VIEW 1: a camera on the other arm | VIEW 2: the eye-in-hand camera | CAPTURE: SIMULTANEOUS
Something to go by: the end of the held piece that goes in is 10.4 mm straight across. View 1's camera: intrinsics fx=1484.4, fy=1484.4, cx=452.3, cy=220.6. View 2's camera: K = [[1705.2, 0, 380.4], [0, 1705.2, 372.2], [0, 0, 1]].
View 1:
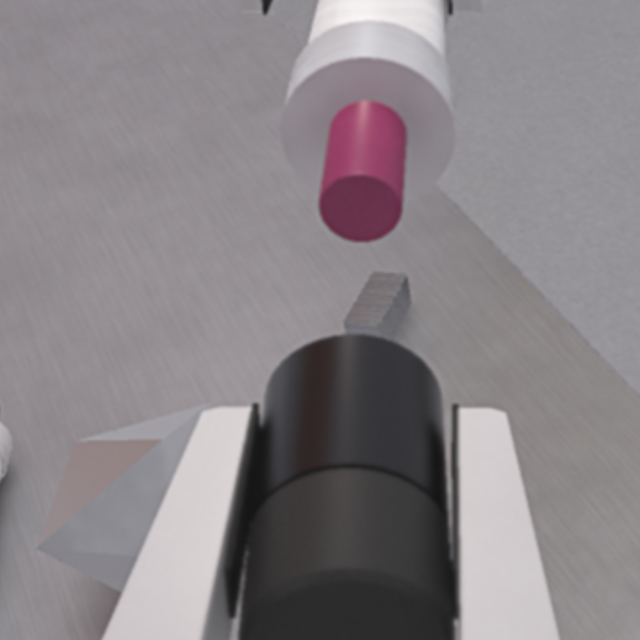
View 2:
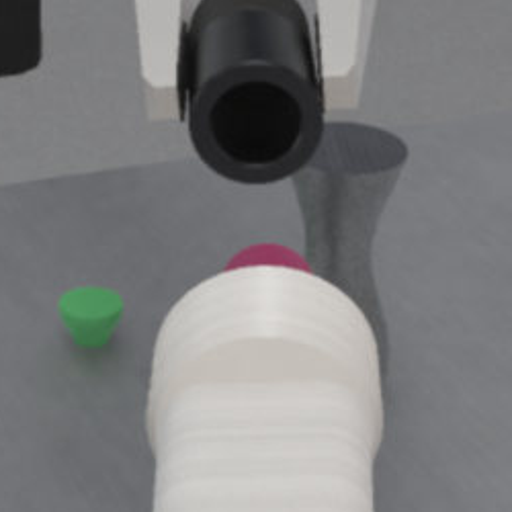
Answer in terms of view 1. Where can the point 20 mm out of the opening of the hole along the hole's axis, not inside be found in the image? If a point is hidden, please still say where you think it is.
(356,288)
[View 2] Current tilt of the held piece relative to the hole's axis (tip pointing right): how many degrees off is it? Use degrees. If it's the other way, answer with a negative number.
3
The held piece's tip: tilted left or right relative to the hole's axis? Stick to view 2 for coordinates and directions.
Right
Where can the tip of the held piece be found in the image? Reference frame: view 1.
(360,209)
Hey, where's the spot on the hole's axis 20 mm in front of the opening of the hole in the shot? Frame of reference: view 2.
(261,193)
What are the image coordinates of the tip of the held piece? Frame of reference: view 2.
(267,282)
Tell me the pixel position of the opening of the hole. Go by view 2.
(256,125)
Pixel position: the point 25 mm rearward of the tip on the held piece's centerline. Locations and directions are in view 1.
(370,109)
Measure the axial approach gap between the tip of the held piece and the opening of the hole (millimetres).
39
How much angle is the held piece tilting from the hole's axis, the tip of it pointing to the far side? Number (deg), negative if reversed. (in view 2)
1
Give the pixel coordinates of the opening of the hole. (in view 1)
(353,403)
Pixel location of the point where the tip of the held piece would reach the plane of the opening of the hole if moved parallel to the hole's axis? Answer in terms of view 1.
(355,415)
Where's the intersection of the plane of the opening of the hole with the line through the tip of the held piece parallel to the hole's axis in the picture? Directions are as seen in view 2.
(256,135)
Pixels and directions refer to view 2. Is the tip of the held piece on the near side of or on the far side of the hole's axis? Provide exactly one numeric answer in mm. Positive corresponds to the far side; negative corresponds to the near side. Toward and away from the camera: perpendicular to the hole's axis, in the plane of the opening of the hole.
1
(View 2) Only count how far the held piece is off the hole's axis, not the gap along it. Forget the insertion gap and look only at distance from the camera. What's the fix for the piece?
Move it toward the camera.
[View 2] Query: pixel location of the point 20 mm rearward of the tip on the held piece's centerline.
(266,375)
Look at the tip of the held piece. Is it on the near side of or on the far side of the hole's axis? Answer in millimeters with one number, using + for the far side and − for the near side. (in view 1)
1
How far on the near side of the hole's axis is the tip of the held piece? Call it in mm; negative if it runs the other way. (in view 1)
-1
